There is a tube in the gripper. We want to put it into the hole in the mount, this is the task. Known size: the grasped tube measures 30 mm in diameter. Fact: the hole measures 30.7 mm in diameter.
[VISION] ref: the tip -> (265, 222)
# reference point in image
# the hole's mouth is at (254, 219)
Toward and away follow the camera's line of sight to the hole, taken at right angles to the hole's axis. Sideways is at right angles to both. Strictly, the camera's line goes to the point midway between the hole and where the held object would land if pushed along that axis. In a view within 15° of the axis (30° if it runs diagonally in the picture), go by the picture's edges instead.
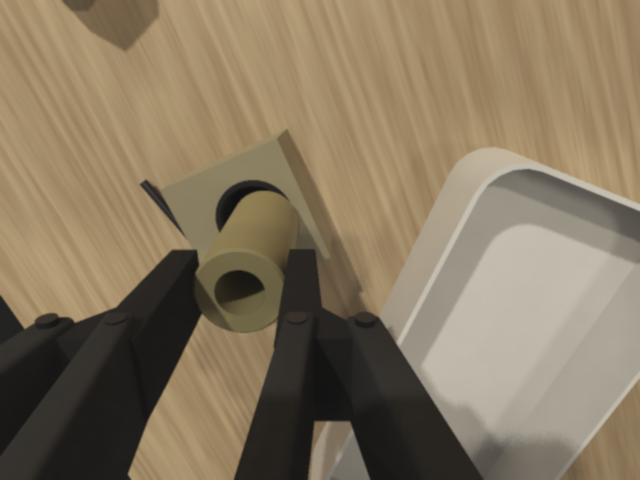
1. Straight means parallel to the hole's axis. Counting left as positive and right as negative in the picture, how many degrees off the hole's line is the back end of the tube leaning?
-2°
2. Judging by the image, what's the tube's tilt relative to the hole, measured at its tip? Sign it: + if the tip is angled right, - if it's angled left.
-2°
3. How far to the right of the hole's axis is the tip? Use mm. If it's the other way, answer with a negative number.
5.0
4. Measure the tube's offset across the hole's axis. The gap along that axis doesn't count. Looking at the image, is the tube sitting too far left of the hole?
No
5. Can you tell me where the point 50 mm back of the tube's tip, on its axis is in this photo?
(249, 268)
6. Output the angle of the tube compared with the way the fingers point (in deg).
0°
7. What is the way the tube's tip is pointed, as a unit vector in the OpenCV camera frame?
[0.00, -0.36, 0.93]
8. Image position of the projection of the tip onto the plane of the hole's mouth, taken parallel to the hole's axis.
(266, 220)
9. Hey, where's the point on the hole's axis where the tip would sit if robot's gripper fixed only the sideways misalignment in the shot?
(253, 222)
